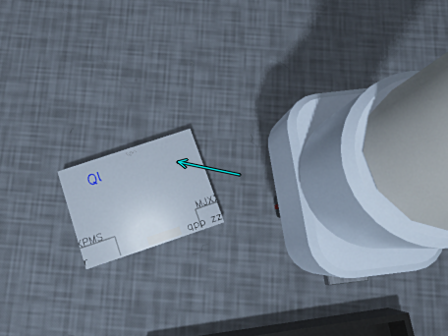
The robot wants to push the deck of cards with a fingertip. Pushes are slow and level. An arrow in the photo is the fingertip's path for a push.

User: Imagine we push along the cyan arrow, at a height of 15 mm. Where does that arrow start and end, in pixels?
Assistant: From [239, 174] to [178, 161]

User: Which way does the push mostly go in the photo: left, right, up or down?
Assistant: left

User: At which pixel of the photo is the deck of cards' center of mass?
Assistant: [140, 198]

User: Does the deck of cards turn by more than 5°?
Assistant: Yes
